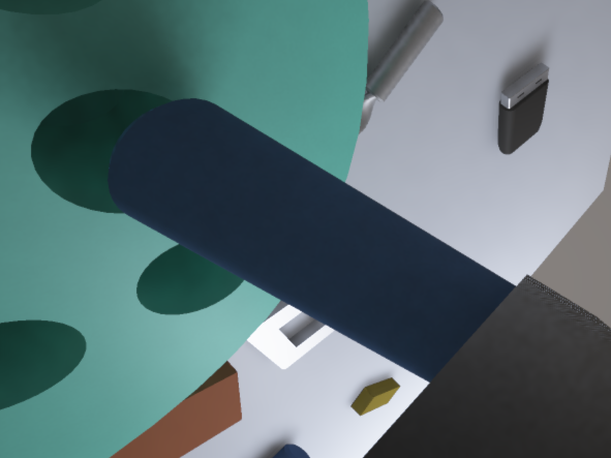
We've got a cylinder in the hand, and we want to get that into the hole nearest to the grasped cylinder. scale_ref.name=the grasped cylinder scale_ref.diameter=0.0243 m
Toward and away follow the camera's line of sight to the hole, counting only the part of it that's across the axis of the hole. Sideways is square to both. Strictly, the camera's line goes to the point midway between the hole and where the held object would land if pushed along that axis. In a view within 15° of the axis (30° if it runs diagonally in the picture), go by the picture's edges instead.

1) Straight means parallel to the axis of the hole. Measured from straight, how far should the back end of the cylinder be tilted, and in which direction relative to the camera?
14°, toward the camera
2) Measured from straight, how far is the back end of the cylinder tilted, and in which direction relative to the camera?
14°, away from the camera
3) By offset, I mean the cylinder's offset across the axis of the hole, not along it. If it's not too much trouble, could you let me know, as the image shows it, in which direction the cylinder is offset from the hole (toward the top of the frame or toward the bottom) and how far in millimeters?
Toward the top of the frame, 4.2 mm
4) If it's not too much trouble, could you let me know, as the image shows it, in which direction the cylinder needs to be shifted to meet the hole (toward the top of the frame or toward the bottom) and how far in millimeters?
Toward the bottom of the frame, 4.2 mm
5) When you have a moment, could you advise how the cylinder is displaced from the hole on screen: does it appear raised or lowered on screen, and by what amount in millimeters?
Raised, 4.2 mm
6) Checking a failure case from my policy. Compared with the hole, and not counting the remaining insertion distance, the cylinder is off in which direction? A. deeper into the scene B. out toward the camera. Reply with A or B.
B
